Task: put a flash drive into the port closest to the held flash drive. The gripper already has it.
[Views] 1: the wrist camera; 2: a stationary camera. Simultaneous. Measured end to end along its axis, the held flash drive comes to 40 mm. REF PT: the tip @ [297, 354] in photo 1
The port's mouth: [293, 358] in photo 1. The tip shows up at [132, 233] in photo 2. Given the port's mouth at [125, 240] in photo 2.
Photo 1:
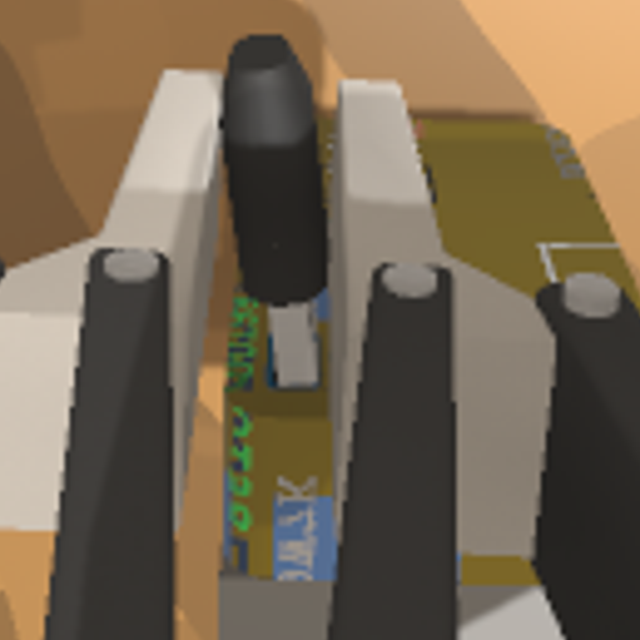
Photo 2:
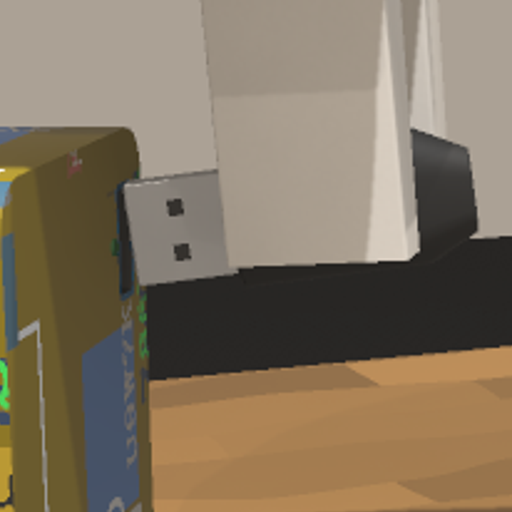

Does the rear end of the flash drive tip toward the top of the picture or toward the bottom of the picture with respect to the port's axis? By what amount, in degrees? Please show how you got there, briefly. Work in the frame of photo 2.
Tip at [132, 233]
30 mm back along its center line: [387, 200]
If it were straight, that would be at [386, 236]
The difference has a component of 35.6 px toward the top of the picture
At about 8.6 px/mm, that's 35.6 / 8.6 = 4.1 mm
Its rear end leans asin(4.1 / 30) = 8° that way, so its tip points toward the bottom of the picture
Final answer: 8° up

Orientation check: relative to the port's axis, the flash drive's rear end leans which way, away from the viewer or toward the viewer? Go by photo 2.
away

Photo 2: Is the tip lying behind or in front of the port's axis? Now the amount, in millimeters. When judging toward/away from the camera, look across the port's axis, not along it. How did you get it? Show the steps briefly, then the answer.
Photo 2: tip at [132, 233], port at [125, 240]
Photo 1: tip at [297, 354], port at [293, 358]
Let g be the gap along the axis, d the offset away from photo 2's camera, and s the offset downward in photo 2
s ≈ -0.8 mm
In photo 2 it looks 0.9 mm out along the axis: 0.96 g + 0.26 d = 0.9
In photo 1 it looks 0.5 mm across the axis (right is positive): -0.99 d + 0.16 s = 0.5
Solving: g = 1.1 mm, d = -0.6 mm
Final answer: 0.6 mm in front
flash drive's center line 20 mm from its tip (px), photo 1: [279, 209]
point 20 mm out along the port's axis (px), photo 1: [296, 204]
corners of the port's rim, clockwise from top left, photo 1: [274, 332], [313, 333], [313, 386], [272, 385]
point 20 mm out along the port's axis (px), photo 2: [293, 242]
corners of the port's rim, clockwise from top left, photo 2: [117, 191], [128, 185], [132, 288], [121, 295]
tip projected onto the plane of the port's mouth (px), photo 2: [123, 233]
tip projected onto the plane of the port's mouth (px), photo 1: [297, 362]
